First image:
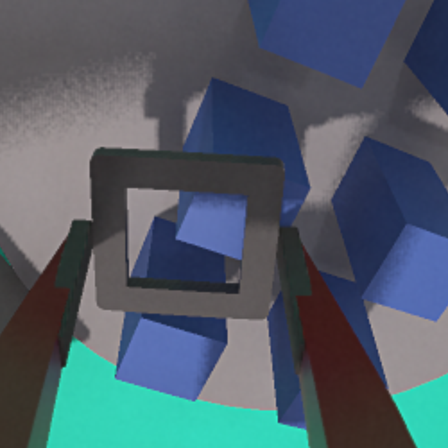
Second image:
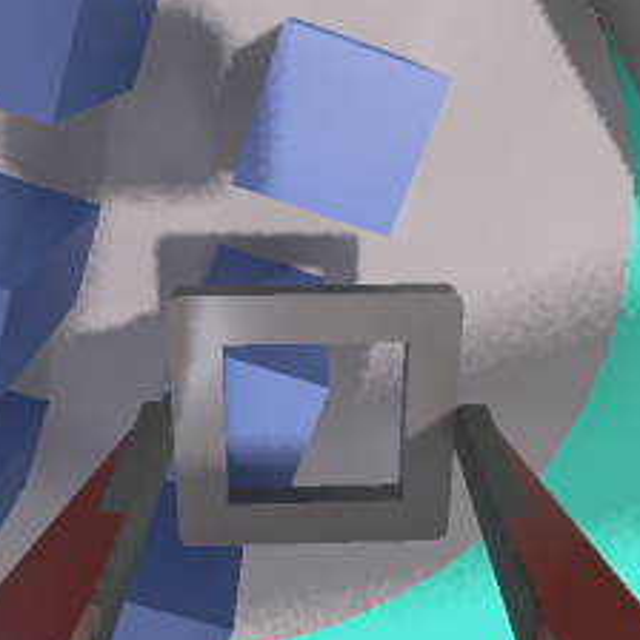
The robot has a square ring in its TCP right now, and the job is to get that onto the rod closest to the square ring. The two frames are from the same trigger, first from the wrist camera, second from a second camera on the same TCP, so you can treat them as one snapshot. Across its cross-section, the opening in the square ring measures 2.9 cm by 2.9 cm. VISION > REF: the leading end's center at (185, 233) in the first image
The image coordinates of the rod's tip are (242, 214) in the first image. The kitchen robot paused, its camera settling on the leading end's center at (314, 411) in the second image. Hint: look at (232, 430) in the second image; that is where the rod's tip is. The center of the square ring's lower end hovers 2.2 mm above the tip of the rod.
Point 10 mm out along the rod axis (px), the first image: (243, 235)
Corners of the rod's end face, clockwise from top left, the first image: (213, 153), (310, 188), (268, 268), (175, 238)
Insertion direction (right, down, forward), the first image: [0.01, -0.49, 0.87]
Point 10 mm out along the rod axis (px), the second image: (226, 464)
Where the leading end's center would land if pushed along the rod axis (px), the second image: (314, 404)
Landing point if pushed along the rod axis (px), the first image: (185, 228)
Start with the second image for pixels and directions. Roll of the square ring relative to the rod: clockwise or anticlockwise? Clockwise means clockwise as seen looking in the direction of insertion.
Anticlockwise
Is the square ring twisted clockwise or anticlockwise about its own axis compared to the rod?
Anticlockwise
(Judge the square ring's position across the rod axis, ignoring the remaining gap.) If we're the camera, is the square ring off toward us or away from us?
toward us
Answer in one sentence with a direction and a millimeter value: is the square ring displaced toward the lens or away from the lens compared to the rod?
It is displaced 6.2 mm toward the lens.
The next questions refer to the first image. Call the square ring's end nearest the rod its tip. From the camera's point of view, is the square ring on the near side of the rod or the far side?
The far side.
